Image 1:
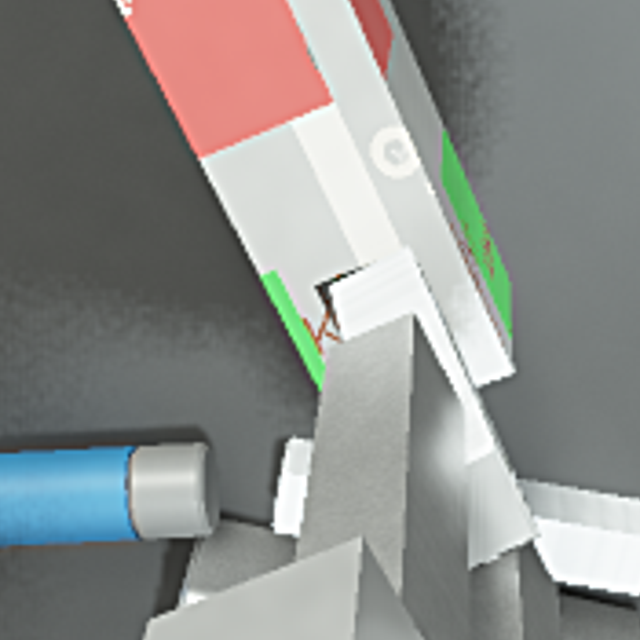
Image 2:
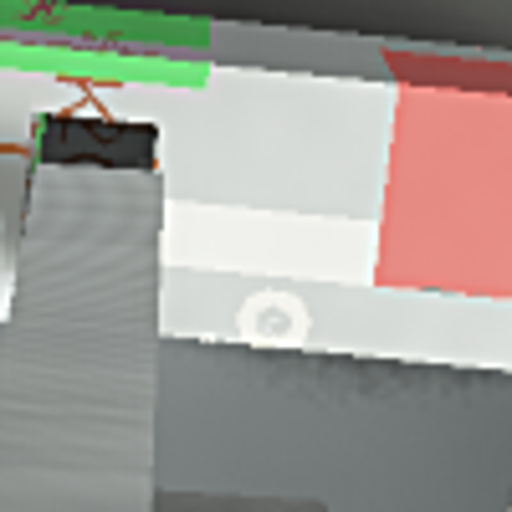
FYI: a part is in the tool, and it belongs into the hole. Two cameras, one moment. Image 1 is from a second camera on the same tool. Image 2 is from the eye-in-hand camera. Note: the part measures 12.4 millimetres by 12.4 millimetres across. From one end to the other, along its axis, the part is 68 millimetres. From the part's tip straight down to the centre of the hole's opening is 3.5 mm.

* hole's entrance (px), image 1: [371, 307]
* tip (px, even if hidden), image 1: [387, 301]
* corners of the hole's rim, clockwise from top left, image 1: [313, 285], [393, 254], [428, 329], [350, 358]
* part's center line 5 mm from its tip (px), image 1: [392, 313]
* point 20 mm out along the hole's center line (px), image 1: [362, 370]
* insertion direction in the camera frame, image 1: [0.02, -0.54, 0.84]
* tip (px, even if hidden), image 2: [98, 223]
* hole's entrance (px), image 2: [89, 180]
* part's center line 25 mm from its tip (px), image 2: [85, 340]
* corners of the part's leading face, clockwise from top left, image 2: [44, 168], [157, 175], [151, 276], [40, 270]
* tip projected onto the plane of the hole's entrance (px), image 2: [100, 215]
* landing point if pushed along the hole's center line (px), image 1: [389, 291]

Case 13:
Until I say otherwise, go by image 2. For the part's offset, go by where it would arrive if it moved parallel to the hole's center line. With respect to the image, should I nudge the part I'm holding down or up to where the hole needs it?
up

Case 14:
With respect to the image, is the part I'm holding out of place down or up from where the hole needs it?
down

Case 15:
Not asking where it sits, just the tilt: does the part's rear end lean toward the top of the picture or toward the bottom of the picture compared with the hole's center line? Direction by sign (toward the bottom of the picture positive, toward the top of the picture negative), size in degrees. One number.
11

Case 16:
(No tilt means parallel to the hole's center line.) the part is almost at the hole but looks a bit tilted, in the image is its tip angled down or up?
its tip is angled up.

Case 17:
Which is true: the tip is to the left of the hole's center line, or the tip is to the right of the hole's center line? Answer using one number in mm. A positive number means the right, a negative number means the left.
1.0
